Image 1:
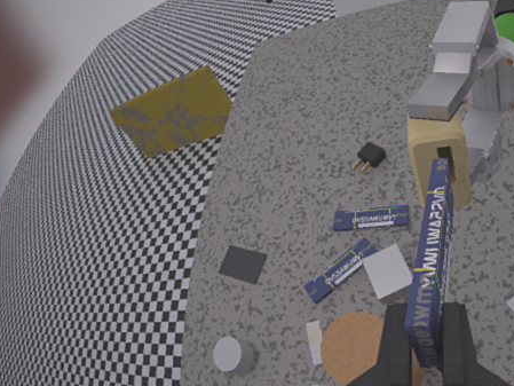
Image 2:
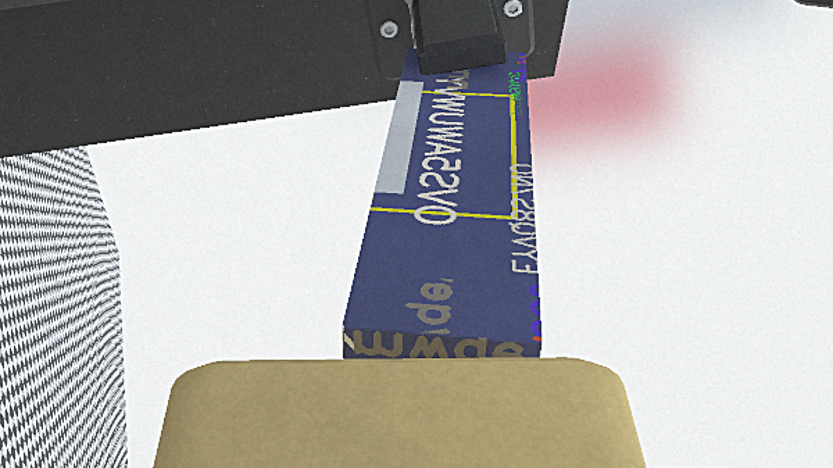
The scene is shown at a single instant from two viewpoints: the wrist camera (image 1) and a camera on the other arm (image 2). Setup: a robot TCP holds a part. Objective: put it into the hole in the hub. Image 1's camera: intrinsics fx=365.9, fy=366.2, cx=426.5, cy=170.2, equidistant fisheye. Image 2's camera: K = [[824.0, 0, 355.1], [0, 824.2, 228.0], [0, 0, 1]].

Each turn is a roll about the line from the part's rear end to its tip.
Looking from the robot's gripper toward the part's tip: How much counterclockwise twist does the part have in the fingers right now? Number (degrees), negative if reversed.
+9
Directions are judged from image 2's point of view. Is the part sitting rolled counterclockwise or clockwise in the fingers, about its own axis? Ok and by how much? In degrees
9° clockwise
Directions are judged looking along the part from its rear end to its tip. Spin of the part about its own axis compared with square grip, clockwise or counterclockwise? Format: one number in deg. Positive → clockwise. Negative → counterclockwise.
-9
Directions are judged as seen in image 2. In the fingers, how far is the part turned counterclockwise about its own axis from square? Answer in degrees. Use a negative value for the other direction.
-9
